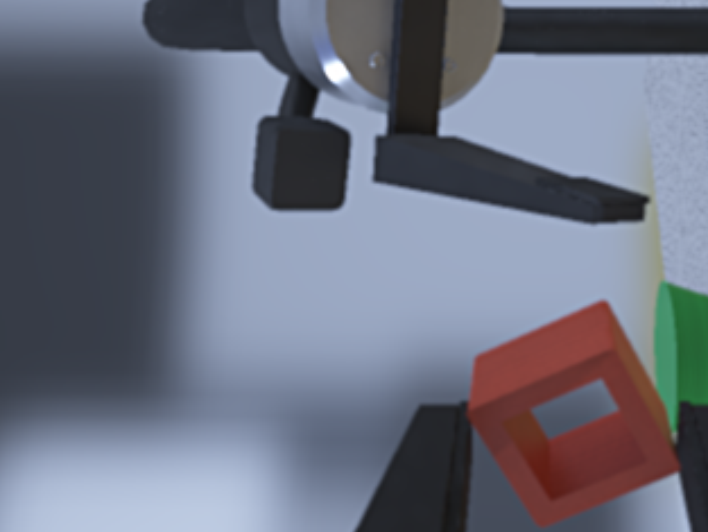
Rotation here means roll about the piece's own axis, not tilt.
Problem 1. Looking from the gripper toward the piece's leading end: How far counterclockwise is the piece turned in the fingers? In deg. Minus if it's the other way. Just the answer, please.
+27

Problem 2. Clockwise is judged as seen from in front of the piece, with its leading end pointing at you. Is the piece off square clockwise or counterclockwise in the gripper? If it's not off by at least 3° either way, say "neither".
clockwise

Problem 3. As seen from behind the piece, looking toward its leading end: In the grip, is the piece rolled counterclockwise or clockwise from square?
counterclockwise

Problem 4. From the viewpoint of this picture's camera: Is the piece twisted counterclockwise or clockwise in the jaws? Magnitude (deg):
27° counterclockwise
